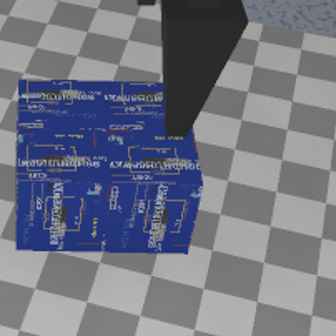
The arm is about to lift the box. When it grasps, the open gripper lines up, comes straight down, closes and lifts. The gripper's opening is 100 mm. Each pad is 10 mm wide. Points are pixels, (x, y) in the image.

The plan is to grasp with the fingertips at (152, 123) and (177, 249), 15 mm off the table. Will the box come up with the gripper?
Yes.
